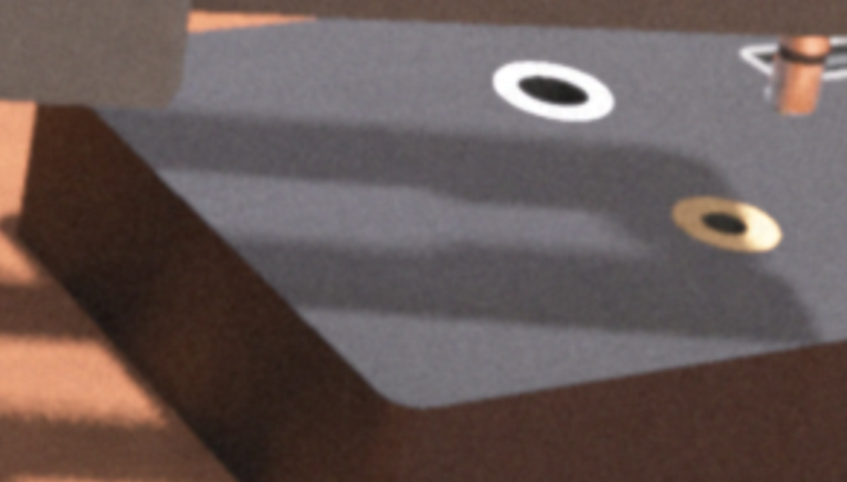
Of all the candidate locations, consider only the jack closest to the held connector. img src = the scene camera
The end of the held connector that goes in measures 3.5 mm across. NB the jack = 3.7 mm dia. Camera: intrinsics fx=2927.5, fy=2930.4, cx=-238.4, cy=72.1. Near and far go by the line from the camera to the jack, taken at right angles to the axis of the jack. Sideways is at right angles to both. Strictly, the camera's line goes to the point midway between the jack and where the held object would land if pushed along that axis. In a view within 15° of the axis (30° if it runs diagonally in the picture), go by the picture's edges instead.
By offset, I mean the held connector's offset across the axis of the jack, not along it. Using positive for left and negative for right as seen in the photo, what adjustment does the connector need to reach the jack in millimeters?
+2.1 mm
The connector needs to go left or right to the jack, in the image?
Left
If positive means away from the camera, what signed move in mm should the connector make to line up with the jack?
+4.6 mm
